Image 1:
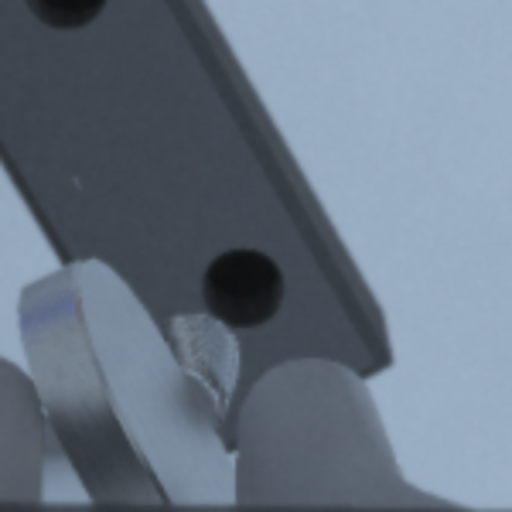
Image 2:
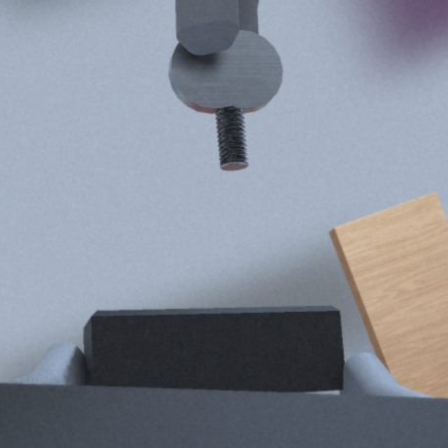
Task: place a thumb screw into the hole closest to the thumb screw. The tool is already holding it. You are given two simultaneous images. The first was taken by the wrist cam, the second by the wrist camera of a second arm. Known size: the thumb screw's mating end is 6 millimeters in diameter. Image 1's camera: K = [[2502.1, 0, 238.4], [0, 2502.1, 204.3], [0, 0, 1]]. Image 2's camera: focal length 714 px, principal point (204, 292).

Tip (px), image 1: (193, 356)
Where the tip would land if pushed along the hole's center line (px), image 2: (243, 313)
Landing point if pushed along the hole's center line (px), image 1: (200, 240)
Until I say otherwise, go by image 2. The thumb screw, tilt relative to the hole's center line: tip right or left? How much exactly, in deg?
Right, 1 degree
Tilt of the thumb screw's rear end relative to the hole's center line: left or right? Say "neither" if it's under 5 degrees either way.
neither
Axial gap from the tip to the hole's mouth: 30.2 mm
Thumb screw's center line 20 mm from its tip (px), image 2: (225, 72)
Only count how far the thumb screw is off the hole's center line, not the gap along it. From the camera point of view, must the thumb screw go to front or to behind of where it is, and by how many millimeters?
To behind, 2.4 mm
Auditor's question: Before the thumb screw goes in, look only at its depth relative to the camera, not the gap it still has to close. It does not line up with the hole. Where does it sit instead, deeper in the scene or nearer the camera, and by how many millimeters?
Nearer the camera, 2.4 mm
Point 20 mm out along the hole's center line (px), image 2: (258, 217)
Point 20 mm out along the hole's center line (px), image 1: (243, 366)
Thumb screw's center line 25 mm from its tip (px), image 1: (144, 490)
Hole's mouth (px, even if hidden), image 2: (265, 313)
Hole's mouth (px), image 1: (243, 288)
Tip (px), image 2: (234, 167)
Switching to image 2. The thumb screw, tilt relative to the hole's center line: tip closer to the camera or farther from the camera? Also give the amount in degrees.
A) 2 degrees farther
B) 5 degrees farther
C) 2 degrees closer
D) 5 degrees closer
B
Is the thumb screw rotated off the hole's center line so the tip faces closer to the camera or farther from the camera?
Farther
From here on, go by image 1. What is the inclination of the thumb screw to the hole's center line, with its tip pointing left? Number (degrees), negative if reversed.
-5
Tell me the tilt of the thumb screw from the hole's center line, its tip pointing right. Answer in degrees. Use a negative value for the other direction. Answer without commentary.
+5
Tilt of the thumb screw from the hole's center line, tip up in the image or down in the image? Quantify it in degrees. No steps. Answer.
0 degrees
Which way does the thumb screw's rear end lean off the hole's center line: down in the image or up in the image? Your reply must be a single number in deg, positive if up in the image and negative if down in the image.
0
